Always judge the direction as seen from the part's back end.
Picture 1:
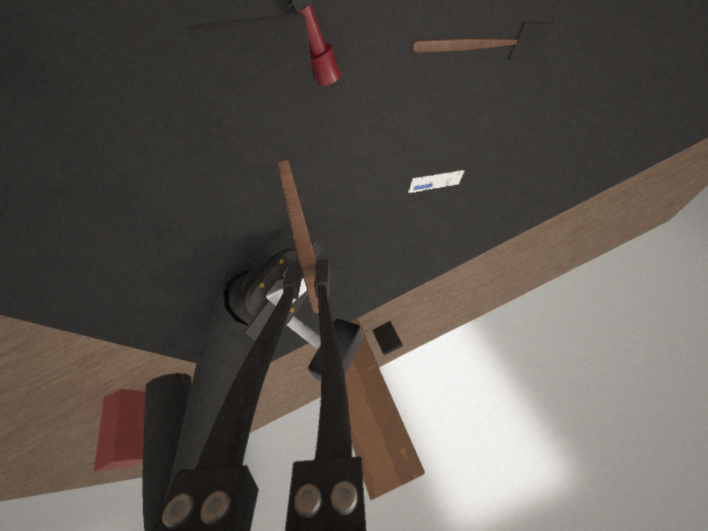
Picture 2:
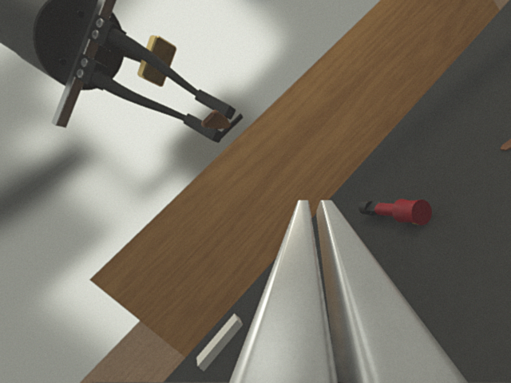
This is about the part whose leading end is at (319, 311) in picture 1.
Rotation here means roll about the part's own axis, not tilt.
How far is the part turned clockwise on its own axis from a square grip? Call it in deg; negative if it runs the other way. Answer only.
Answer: -18.0

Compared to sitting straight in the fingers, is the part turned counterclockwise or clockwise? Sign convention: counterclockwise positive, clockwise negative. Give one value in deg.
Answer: 18.0
